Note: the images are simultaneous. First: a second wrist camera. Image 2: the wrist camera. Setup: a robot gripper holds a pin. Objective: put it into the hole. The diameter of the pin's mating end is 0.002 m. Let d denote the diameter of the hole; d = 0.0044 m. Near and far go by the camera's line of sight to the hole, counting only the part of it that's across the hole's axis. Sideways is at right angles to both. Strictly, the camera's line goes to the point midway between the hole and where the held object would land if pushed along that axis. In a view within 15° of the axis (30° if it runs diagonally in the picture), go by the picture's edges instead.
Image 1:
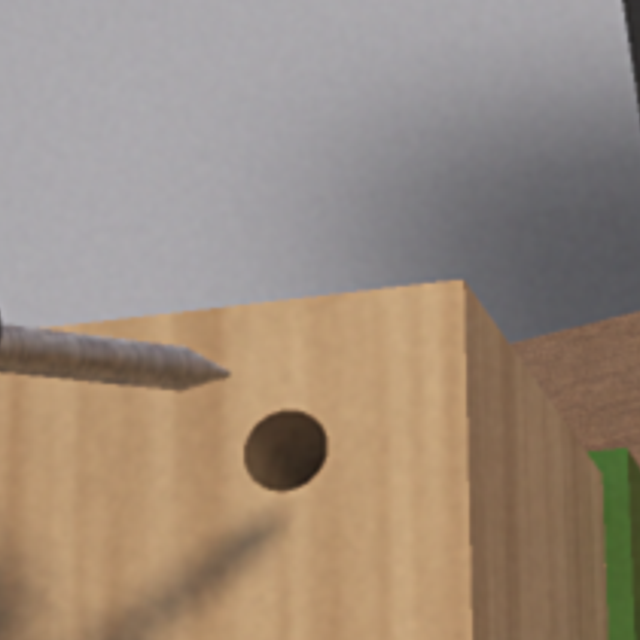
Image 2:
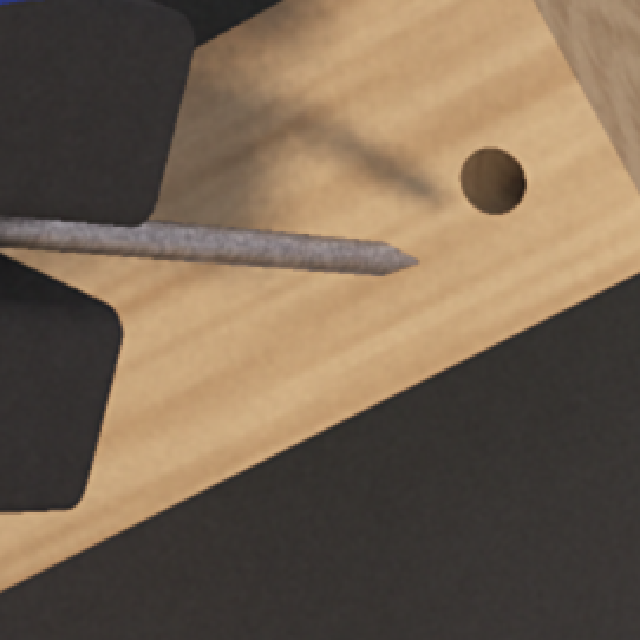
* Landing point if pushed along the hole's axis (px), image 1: [323, 471]
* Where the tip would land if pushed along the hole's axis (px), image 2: [490, 217]
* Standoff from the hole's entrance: 13.1 mm
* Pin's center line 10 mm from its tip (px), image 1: [61, 355]
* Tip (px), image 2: [417, 262]

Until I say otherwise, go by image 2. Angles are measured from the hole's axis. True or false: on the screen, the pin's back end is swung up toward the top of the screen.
True

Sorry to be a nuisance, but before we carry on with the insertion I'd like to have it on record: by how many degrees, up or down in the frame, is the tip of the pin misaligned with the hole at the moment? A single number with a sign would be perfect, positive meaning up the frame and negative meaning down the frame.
-24°
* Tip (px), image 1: [228, 374]
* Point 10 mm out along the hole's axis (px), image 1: [212, 377]
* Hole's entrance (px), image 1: [285, 450]
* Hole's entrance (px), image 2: [492, 181]

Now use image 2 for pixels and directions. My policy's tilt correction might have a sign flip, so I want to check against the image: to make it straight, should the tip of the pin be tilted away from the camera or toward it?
The tip should be tilted away from the camera.

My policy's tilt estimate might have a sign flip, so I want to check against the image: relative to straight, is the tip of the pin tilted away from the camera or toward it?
The tip is tilted toward the camera.
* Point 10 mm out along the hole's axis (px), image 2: [438, 212]

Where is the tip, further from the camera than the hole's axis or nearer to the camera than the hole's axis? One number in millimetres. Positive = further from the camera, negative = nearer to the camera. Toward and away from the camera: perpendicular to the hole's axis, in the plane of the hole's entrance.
1.4
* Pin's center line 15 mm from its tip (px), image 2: [217, 244]

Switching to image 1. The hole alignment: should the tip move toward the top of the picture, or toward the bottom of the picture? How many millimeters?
Up, 1.2 mm

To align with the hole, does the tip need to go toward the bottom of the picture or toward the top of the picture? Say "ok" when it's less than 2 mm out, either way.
ok
